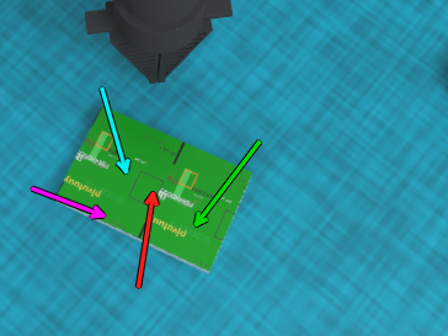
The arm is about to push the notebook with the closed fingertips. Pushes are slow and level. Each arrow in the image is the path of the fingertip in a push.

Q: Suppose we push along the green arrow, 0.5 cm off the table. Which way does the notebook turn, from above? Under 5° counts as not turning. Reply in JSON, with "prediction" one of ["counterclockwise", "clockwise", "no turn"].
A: {"prediction": "clockwise"}
